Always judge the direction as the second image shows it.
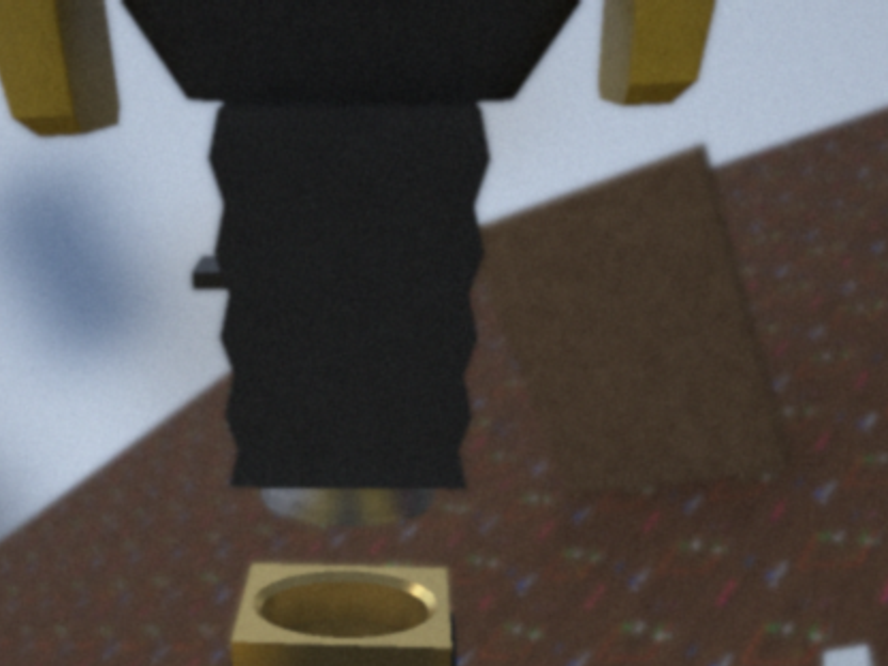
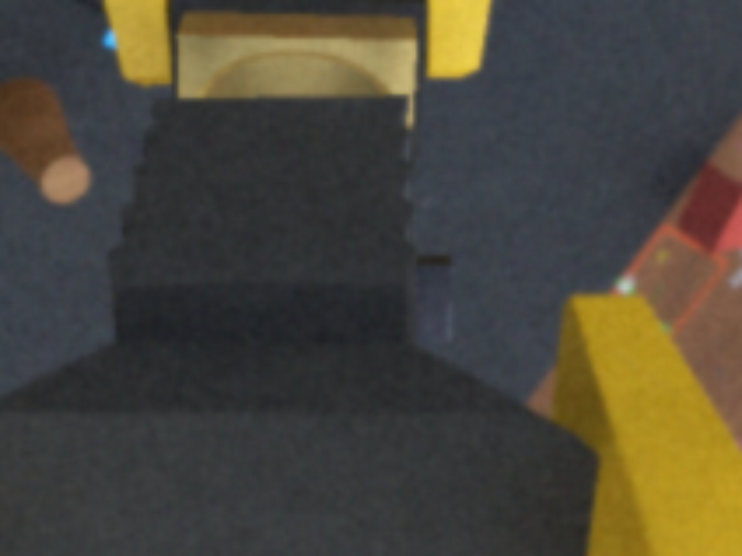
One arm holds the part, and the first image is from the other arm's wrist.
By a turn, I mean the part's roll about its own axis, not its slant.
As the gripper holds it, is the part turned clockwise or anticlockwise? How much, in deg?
2° anticlockwise
